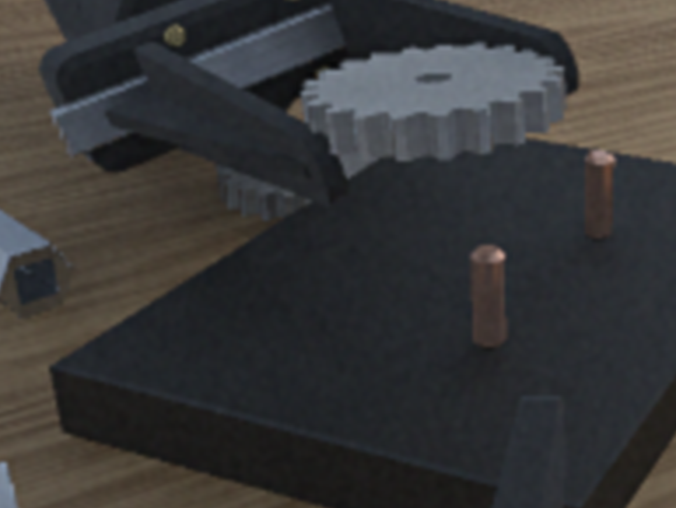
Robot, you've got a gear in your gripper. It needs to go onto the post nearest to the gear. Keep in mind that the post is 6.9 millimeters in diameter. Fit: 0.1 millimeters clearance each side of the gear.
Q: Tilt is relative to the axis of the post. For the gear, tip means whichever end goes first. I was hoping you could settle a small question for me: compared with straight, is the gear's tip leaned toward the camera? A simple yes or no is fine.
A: Yes
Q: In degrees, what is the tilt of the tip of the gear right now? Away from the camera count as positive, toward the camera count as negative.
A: -2°
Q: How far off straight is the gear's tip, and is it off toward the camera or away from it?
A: 2°, toward the camera
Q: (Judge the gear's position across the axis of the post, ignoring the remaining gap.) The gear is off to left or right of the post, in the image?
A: Left
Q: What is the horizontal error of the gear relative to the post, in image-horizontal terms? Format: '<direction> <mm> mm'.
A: left 9.1 mm
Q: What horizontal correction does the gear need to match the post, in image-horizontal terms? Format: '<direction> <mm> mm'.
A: right 9.1 mm
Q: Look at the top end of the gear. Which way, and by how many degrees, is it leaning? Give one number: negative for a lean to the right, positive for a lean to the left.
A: +4°
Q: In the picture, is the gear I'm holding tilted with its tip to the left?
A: No
